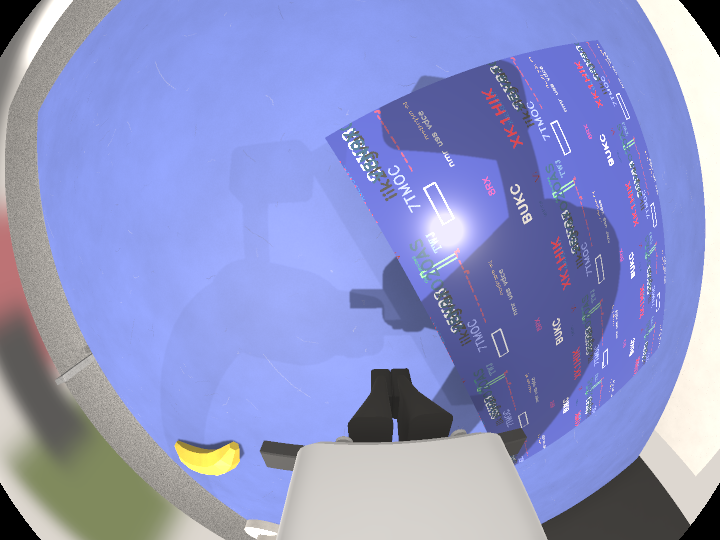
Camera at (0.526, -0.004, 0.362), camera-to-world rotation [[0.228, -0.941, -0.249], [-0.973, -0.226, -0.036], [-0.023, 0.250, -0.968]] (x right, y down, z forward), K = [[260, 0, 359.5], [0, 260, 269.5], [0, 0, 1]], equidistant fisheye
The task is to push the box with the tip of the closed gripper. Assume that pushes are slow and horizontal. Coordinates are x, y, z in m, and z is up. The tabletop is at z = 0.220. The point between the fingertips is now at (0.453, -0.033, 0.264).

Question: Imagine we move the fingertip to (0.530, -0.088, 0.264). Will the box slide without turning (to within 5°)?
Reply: No.
